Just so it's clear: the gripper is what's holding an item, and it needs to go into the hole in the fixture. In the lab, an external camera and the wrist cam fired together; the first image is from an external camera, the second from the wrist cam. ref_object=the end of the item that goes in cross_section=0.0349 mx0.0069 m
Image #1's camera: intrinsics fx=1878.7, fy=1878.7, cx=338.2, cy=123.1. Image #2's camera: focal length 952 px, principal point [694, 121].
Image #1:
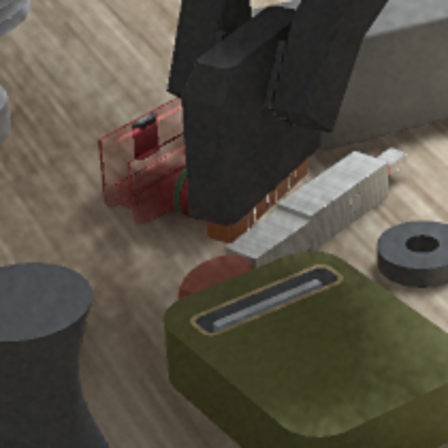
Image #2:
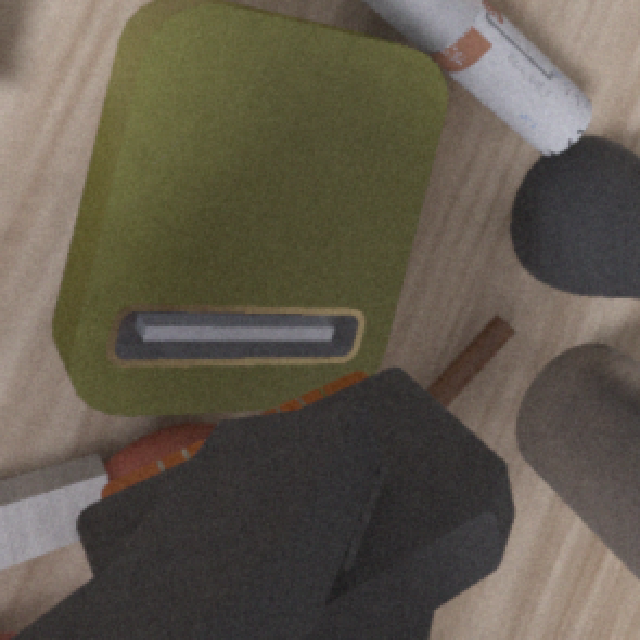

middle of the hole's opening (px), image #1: [268, 299]
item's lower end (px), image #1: [258, 203]
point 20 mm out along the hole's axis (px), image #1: [263, 221]
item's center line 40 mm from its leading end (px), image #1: [250, 40]
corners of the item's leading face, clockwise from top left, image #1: [203, 237], [284, 165], [310, 171], [231, 245]
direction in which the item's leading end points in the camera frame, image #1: [0.02, 0.88, 0.48]
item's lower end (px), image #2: [247, 442]
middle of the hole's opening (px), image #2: [246, 335]
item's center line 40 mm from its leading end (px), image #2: [365, 609]
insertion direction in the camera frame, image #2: [-0.65, -0.21, 0.73]
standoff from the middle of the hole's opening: 20 mm
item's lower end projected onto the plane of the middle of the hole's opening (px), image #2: [207, 384]
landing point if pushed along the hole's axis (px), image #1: [263, 278]
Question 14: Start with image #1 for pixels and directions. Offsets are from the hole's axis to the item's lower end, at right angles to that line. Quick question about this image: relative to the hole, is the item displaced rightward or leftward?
It's displaced leftward.
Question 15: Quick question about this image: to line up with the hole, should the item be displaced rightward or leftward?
It should be displaced rightward.
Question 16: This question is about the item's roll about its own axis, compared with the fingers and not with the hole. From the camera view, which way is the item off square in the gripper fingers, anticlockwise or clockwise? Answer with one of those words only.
clockwise
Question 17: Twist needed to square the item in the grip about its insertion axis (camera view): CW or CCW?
CCW
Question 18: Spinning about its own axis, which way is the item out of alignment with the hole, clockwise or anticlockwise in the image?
It's out anticlockwise.
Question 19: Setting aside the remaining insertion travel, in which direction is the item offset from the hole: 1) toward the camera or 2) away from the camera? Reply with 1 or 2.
2
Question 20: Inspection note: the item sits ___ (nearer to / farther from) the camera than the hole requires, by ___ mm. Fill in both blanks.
Farther from, 9 mm
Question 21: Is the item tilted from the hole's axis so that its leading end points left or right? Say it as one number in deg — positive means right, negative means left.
0
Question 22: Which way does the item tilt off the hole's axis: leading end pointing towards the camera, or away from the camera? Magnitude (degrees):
0°
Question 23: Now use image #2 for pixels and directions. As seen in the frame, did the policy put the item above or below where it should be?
Below
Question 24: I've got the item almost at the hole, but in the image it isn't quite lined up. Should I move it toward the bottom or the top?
top
